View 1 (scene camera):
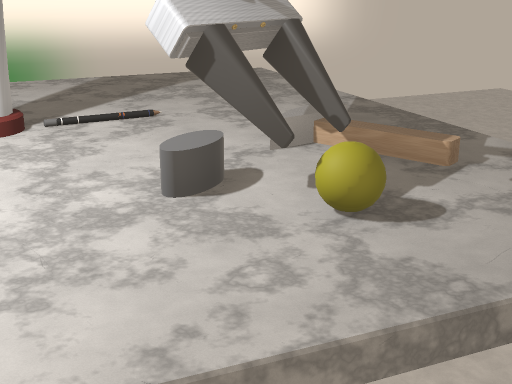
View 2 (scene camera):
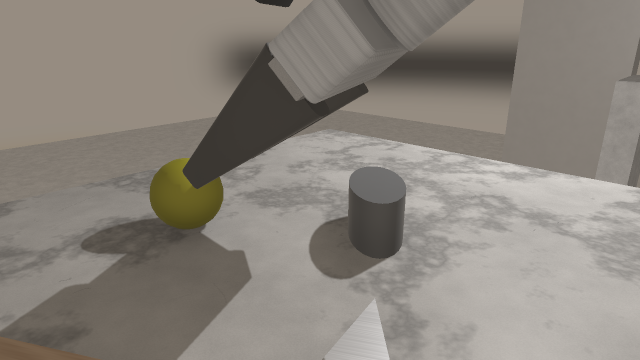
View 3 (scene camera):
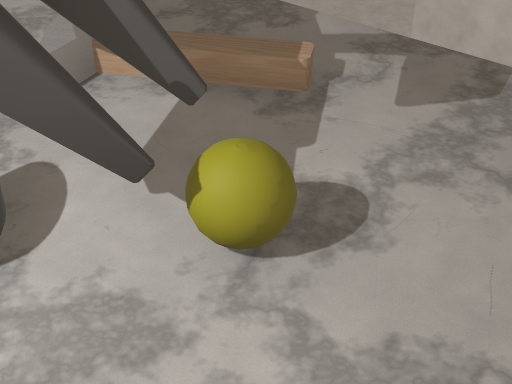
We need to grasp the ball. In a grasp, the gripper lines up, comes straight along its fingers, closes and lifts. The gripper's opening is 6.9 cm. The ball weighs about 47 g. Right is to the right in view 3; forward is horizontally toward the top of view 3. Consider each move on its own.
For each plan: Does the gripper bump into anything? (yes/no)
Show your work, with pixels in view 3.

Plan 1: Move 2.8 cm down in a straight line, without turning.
Path of the gripper's tip: (175, 132) to (179, 181)
Height above the table: 5.3 cm to 2.5 cm
Nothing is in the way.
Answer: no

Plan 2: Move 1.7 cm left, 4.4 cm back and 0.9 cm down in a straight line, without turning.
Path of the gripper's tip: (175, 132) to (128, 204)
Height above the table: 5.3 cm to 4.4 cm
Nothing is in the way.
Answer: no
